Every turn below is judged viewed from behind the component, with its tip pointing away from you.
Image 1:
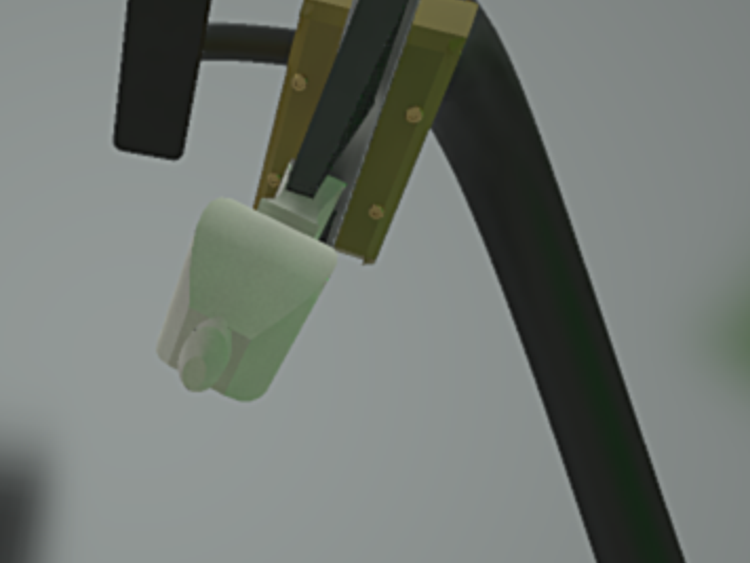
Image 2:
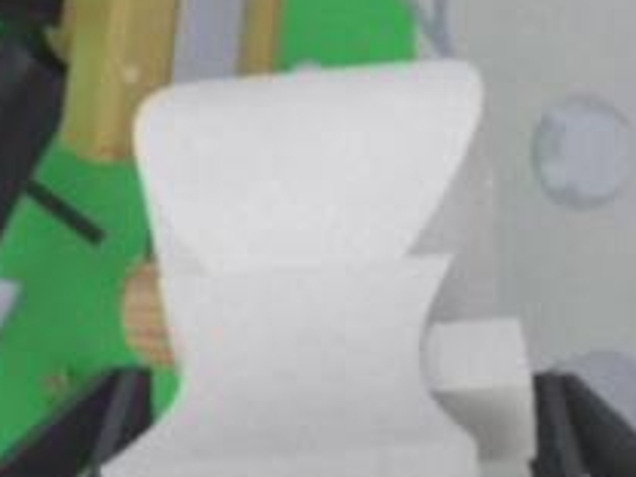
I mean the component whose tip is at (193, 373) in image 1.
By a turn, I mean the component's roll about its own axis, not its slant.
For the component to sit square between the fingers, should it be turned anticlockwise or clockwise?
clockwise

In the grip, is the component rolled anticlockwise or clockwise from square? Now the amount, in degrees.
7.6° anticlockwise

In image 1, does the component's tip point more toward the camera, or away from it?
toward
